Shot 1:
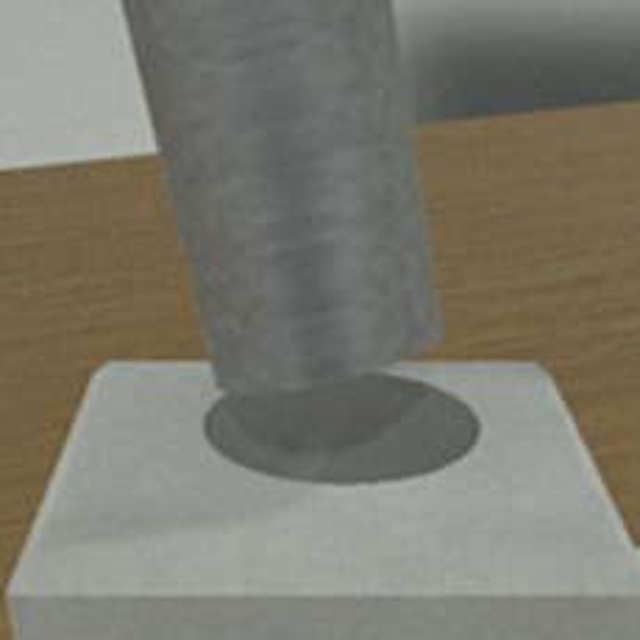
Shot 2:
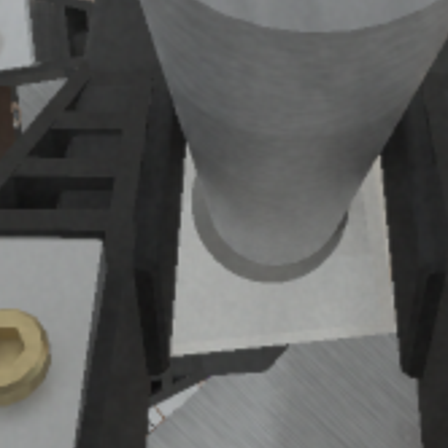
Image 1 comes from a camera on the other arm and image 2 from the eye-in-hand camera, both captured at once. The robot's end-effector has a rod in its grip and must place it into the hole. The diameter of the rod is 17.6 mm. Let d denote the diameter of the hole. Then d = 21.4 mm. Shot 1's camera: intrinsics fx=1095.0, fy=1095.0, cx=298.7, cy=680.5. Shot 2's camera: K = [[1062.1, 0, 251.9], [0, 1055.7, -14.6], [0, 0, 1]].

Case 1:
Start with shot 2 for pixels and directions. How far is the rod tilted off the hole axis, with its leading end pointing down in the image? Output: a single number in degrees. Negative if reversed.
13.5

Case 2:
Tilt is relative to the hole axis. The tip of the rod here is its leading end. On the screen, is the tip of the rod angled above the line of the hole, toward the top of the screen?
No

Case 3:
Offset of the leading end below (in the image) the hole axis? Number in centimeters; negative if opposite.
-0.12

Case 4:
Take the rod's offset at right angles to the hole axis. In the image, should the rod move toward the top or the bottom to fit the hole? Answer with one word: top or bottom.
bottom

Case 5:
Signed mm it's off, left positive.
-1.5 mm

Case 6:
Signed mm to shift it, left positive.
1.5 mm

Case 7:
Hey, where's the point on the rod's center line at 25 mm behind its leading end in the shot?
(279,161)

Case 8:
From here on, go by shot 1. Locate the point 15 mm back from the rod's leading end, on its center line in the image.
(285,142)

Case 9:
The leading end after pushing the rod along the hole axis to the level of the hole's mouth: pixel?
(327,413)

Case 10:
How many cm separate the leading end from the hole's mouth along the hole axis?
0.44 cm

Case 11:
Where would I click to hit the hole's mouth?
(341,421)

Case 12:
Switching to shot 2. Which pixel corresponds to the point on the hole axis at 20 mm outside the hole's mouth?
(245,218)

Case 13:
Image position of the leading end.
(275,195)

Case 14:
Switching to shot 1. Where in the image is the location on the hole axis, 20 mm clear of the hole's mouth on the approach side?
(348,137)

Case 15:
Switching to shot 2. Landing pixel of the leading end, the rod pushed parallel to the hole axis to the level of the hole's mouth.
(279,192)

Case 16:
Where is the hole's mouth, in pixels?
(269,202)

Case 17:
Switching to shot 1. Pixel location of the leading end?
(328,358)

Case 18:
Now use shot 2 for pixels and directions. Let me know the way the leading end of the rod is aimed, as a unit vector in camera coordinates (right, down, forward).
[0.01, 0.34, 0.94]

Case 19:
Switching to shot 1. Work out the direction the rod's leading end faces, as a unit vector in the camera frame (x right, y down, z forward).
[0.21, 0.87, 0.44]
